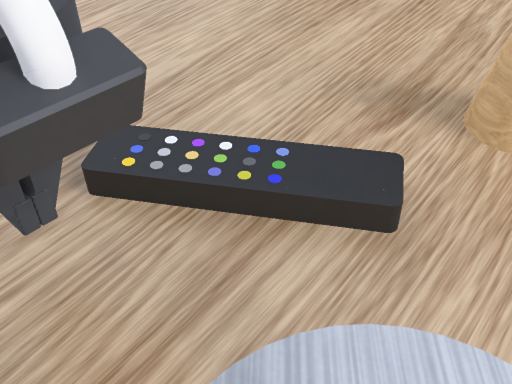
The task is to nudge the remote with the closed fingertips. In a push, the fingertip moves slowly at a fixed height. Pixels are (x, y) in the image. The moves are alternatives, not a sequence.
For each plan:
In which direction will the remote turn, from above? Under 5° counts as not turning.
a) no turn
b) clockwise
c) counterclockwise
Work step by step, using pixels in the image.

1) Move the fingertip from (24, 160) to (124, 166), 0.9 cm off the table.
Center of mass: (242, 174)
The line of the push goes through the center of mass.
That leaves almost no lever to turn it.
Answer: a

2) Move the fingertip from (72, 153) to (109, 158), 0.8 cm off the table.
Center of mass: (242, 174)
The line of the push goes through the center of mass.
That leaves almost no lever to turn it.
Answer: a
